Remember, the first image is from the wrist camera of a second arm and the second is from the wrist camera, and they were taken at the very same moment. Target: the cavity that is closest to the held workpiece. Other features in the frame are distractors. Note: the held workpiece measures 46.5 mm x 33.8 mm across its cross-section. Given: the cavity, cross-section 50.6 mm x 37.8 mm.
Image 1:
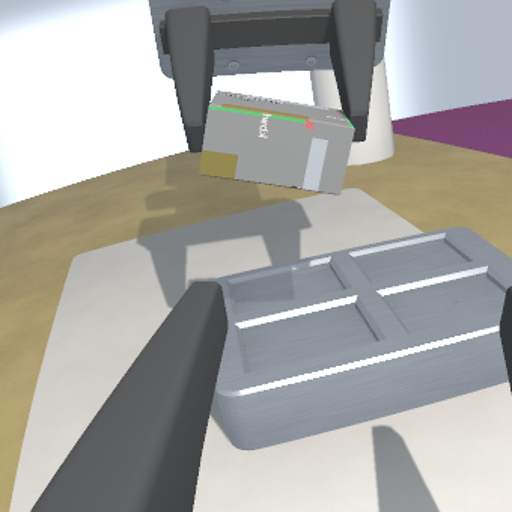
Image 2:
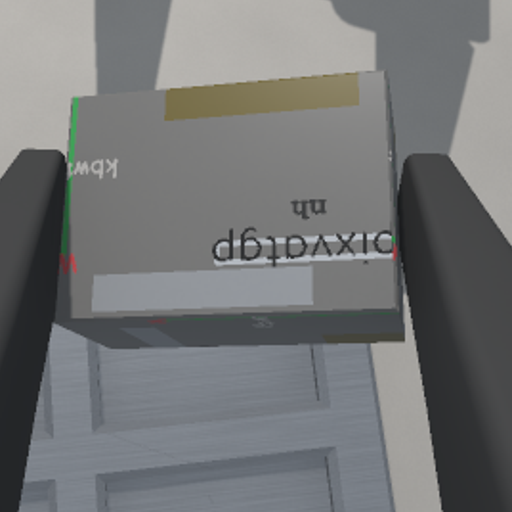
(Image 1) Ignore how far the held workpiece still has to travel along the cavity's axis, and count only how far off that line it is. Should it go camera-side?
No.
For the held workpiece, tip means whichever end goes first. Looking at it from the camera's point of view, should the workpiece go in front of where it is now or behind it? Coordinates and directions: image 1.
behind
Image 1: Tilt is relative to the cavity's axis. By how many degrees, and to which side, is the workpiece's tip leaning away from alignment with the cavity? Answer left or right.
19 degrees, left
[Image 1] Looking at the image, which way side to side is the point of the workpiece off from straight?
Left
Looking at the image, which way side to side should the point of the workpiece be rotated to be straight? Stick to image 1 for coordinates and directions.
Right
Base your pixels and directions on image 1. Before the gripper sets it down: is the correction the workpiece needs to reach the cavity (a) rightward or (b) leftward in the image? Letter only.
a
